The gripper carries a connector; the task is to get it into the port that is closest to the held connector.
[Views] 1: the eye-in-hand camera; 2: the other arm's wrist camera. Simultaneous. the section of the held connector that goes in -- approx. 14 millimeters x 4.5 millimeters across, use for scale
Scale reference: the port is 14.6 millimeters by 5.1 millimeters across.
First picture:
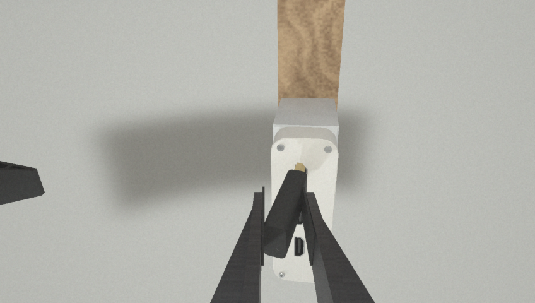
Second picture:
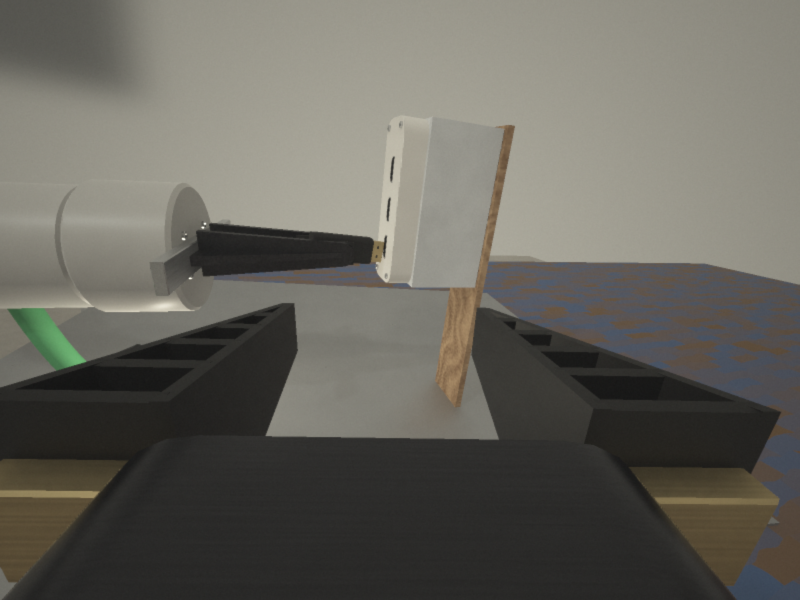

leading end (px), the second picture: (381, 251)
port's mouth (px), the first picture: (301, 177)
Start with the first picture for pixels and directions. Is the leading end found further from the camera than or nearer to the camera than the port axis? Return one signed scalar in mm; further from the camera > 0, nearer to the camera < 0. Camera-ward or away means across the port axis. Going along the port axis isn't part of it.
-3.6
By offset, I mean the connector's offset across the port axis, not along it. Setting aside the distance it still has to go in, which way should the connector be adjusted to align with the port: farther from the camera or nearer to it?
Farther
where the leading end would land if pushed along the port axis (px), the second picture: (384, 251)
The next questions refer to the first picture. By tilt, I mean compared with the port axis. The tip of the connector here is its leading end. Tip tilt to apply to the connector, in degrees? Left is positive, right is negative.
+9.9°
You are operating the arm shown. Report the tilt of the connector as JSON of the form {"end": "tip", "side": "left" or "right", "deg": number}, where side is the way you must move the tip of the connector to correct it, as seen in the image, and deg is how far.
{"end": "tip", "side": "left", "deg": 9.9}
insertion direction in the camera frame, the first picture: [0.13, -0.45, 0.88]
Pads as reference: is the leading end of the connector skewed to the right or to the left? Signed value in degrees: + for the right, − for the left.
17.7
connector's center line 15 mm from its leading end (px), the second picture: (361, 249)
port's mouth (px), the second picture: (384, 246)
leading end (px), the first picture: (301, 173)
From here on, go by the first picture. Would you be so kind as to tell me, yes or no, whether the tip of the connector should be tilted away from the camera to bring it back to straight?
Yes
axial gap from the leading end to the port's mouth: 2.1 mm
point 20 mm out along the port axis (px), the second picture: (356, 245)
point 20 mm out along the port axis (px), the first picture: (299, 199)
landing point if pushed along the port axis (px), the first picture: (301, 171)
